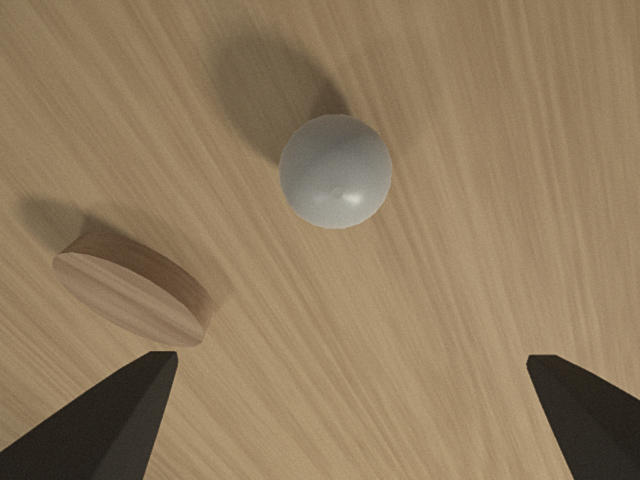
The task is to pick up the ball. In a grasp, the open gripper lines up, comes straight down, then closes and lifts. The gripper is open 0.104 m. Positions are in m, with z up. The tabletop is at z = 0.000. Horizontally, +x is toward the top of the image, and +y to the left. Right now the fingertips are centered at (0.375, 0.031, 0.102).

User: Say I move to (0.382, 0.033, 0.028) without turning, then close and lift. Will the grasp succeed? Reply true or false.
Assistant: false

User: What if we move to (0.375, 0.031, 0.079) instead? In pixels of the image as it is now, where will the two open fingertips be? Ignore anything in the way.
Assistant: (199, 307) and (496, 309)

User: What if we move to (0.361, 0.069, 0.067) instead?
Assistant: (116, 317) and (382, 320)

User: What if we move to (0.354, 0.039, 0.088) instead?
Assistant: (178, 370) and (471, 373)

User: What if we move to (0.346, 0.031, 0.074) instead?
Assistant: (212, 360) and (477, 362)

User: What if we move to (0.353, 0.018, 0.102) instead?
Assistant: (228, 408) and (550, 411)

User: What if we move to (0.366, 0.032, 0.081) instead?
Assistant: (198, 332) and (490, 335)
